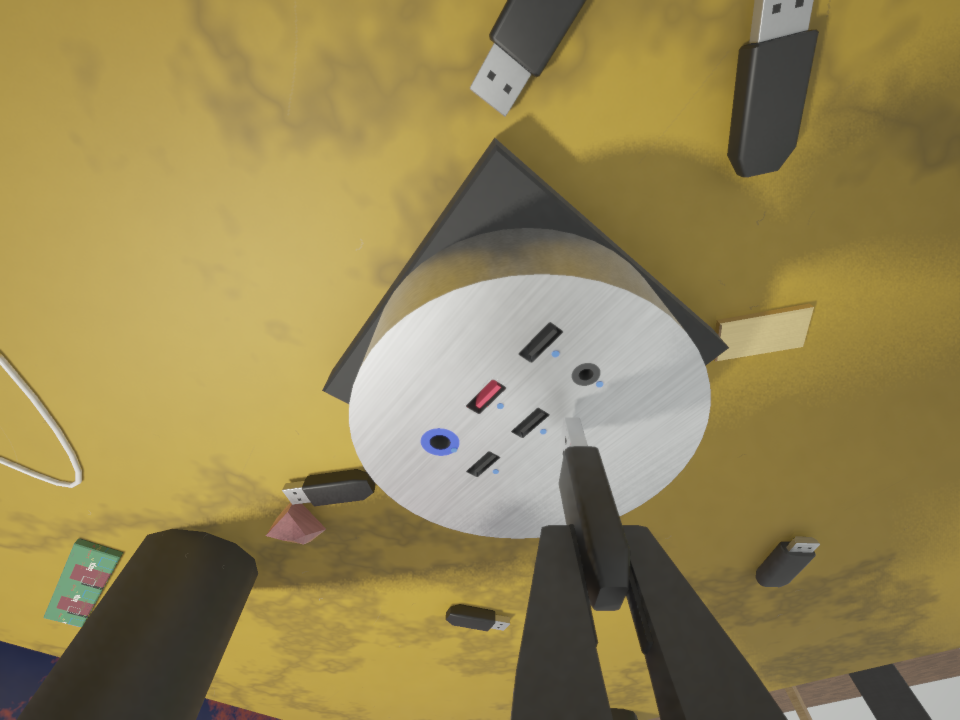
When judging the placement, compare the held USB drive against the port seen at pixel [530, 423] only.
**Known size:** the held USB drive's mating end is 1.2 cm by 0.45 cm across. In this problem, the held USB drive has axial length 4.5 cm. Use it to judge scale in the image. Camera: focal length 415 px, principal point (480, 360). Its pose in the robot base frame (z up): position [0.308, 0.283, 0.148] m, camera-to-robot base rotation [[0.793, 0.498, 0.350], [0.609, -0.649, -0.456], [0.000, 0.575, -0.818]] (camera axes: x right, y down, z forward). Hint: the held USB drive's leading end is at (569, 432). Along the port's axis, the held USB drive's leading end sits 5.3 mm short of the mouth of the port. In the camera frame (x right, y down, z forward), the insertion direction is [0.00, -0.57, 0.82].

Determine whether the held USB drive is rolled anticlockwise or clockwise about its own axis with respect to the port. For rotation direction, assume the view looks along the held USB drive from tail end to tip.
anticlockwise

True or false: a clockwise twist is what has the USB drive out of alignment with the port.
False

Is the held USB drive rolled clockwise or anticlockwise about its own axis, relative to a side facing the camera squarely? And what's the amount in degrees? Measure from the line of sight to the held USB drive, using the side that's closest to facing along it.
17° clockwise

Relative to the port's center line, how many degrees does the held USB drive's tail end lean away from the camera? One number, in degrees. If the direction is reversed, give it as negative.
+1

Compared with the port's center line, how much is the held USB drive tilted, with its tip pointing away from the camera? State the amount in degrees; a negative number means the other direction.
-1

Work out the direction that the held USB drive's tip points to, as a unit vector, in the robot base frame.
[-0.02, 0.01, -1.00]

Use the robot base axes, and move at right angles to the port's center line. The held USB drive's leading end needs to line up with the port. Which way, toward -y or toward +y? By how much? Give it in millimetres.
7.6 mm -y

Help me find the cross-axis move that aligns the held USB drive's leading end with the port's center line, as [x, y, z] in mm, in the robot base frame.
[-7.3, -7.6, 0.0]

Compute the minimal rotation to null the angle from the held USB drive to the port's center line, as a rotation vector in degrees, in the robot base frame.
[0, -1, 0]

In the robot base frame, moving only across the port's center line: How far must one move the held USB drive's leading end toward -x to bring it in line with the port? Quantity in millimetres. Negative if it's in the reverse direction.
+7.3

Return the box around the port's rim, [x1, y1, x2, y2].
[510, 407, 550, 438]

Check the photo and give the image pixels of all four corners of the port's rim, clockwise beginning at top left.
(510, 431), (538, 407), (550, 414), (522, 438)

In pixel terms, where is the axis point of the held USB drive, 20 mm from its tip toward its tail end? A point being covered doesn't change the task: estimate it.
(583, 491)

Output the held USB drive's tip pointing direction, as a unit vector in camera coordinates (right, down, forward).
[-0.01, -0.59, 0.81]

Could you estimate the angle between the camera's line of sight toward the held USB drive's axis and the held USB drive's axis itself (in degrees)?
47

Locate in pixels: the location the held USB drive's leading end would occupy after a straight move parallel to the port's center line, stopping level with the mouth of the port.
(565, 419)

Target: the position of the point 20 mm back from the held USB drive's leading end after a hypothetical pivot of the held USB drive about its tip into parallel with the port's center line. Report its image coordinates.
(583, 491)
